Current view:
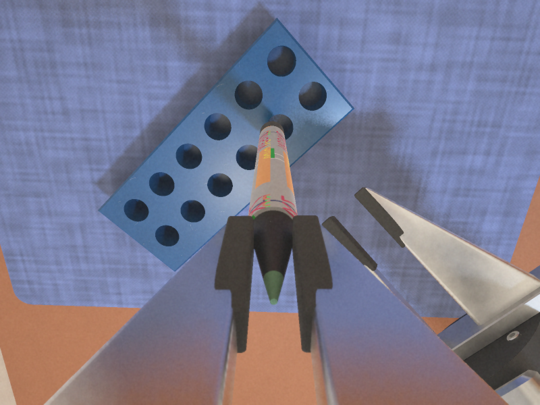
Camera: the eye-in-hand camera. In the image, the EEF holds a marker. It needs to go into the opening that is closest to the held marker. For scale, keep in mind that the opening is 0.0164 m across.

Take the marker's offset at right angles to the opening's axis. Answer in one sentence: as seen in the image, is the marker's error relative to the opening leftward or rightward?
Its error is leftward.
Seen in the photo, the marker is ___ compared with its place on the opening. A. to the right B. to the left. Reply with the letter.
B
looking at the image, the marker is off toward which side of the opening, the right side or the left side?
the left side
